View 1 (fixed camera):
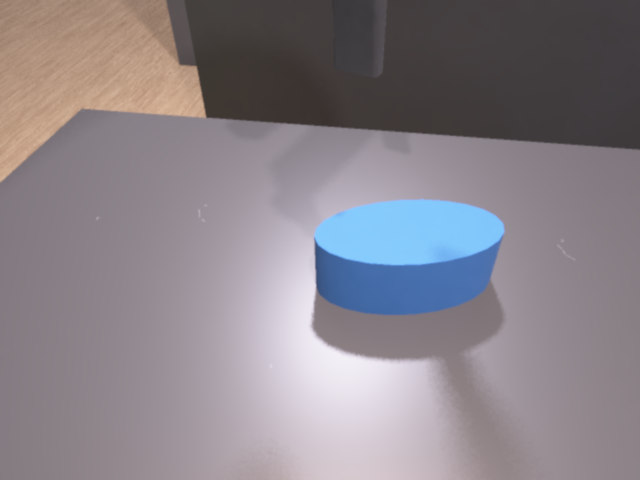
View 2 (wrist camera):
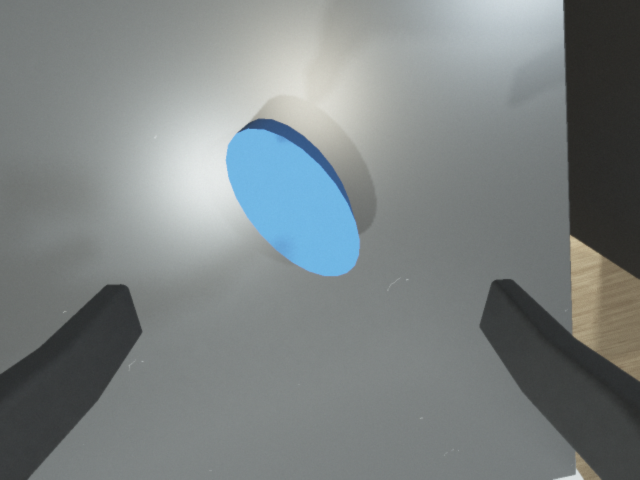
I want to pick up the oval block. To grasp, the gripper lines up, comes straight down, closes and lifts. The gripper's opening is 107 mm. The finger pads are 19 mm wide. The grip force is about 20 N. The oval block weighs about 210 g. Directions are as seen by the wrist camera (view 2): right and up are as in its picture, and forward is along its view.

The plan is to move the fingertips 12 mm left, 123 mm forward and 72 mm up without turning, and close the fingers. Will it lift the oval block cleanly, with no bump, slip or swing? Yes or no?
Yes

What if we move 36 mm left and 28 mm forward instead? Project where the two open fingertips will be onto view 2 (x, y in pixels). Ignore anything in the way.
(82, 295) and (358, 291)

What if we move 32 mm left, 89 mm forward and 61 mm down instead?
(165, 385) and (353, 382)

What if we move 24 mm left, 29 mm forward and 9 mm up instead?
(116, 271) and (389, 267)
